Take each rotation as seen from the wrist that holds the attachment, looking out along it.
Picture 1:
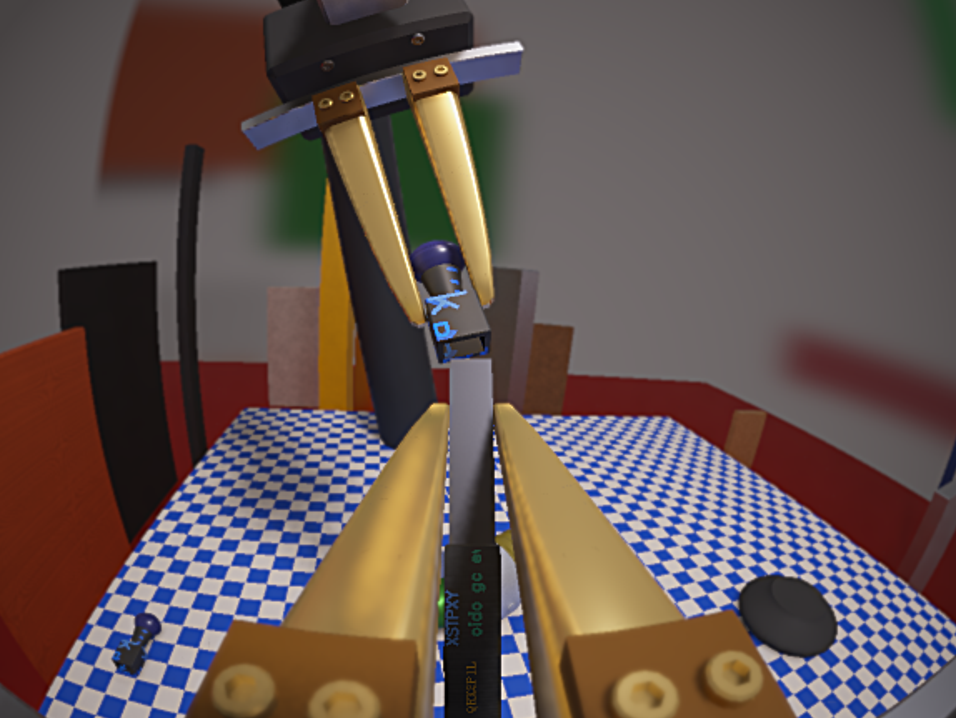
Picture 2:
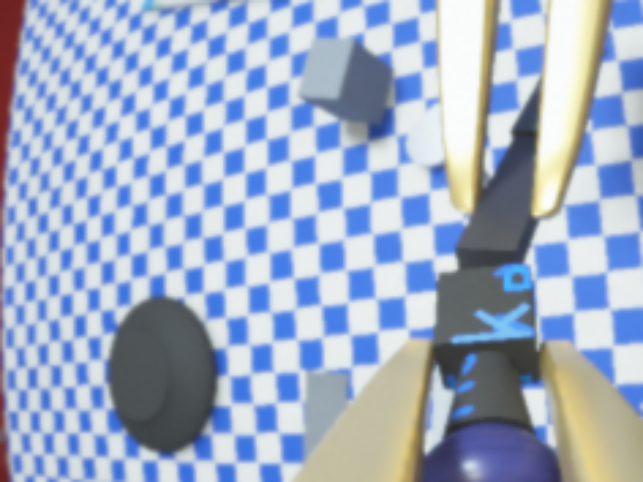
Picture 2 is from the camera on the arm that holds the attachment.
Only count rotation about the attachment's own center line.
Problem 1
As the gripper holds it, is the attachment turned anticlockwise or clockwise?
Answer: Anticlockwise
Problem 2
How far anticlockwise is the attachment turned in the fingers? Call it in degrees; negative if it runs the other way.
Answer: +8
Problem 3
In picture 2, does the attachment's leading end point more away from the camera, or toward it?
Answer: Away
